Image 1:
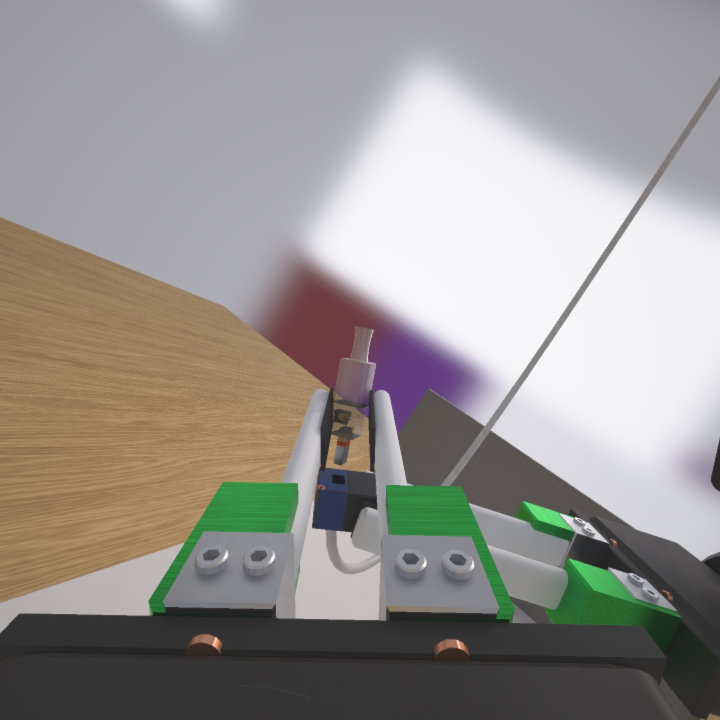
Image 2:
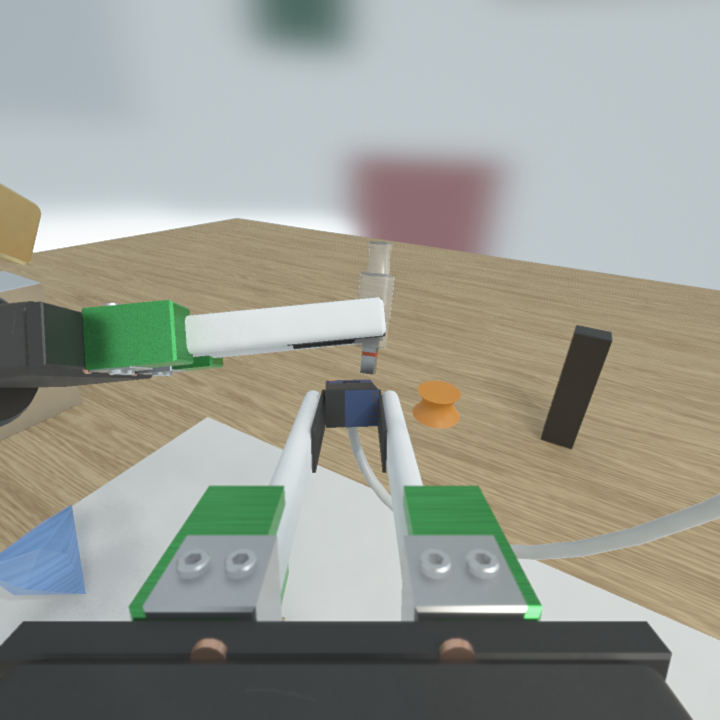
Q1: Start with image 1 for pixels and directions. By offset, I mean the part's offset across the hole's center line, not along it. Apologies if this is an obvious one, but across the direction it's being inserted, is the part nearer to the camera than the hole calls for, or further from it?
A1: further
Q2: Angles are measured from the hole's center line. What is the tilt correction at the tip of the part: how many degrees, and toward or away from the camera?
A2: 6.2° away from the camera
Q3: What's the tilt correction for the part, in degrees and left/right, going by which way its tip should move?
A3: 1.6° right
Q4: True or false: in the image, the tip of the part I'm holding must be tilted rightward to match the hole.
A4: True
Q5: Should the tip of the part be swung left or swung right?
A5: It should be swung right.
